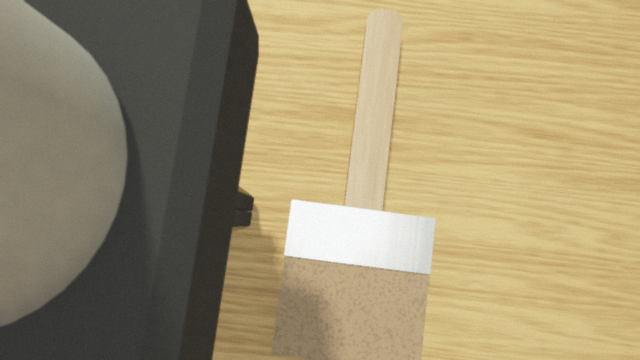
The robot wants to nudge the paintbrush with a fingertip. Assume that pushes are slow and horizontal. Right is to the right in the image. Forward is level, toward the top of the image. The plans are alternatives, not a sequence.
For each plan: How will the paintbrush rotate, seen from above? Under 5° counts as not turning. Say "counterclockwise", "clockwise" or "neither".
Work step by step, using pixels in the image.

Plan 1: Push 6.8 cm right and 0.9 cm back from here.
Center of mass: (360, 224)
Path: (230, 208) to (370, 227)
The line of the push goes through the center of mass.
That leaves almost no lever to turn it.
Answer: neither

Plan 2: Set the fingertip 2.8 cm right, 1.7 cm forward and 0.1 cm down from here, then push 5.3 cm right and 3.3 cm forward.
Center of mass: (360, 224)
Path: (288, 174) to (393, 109)
Looking along the push, its line passes 4.0 cm left of the center of mass.
Pushing on the left turns it clockwise.
Answer: clockwise

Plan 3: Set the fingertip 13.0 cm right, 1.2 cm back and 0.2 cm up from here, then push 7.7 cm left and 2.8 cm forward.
Center of mass: (360, 224)
Path: (499, 233) to (338, 175)
Looking along the push, its line passes 1.9 cm right of the center of mass.
Pushing on the right turns it counterclockwise.
Answer: counterclockwise

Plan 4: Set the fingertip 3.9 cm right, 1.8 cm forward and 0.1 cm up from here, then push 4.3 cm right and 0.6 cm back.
Center of mass: (360, 224)
Path: (310, 171) to (397, 182)
Looking along the push, its line passes 2.3 cm left of the center of mass.
Pushing on the left turns it clockwise.
Answer: clockwise

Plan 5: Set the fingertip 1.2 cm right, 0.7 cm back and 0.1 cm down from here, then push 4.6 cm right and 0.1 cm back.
Center of mass: (360, 224)
Path: (255, 222) to (347, 225)
The line of the push goes through the center of mass.
That leaves almost no lever to turn it.
Answer: neither

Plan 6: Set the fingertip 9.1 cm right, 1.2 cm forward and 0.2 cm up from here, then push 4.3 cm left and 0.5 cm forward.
Center of mass: (360, 224)
Path: (417, 184) to (330, 173)
Looking along the push, its line passes 2.3 cm right of the center of mass.
Pushing on the right turns it counterclockwise.
Answer: counterclockwise
